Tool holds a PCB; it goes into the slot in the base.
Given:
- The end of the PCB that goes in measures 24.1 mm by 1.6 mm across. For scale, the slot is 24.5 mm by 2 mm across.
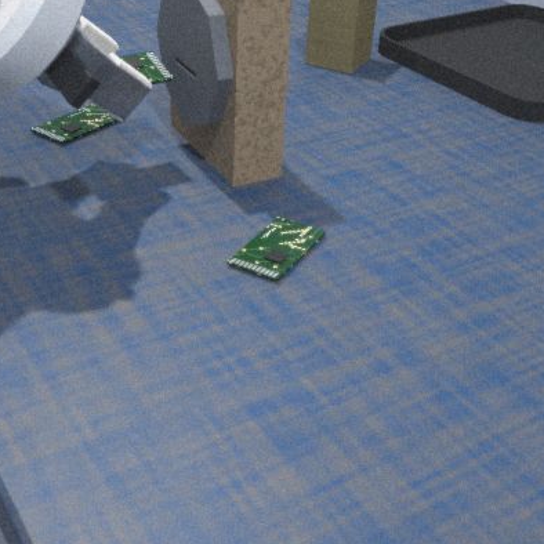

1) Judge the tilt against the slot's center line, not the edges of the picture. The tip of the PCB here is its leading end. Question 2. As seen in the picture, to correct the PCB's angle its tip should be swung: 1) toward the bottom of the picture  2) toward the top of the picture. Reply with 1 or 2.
1
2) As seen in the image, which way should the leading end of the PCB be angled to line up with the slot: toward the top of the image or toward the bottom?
bottom
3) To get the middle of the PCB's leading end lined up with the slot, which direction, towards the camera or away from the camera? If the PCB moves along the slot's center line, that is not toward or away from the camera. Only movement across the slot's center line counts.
towards
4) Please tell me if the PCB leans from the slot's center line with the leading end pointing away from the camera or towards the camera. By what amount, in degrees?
away, 2 degrees
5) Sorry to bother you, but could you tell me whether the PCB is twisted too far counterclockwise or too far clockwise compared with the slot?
Clockwise
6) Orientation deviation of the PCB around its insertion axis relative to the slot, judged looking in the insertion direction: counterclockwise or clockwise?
clockwise
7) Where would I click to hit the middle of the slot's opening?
(185, 67)
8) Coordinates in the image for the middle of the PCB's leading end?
(162, 65)
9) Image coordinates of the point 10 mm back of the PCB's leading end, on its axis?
(143, 69)
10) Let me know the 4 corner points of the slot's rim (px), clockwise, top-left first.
(175, 57), (195, 74), (195, 78), (175, 61)
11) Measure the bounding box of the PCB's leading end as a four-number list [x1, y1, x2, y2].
[152, 50, 173, 80]
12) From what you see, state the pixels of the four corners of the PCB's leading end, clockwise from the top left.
(152, 50), (173, 77), (173, 80), (152, 53)
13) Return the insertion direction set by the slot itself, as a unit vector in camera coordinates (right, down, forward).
[0.88, -0.23, 0.42]
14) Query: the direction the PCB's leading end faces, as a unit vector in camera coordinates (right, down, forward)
[0.85, -0.29, 0.45]
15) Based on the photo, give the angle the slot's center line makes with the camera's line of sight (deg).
68 degrees
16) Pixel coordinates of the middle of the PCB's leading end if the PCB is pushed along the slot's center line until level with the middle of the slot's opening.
(179, 63)
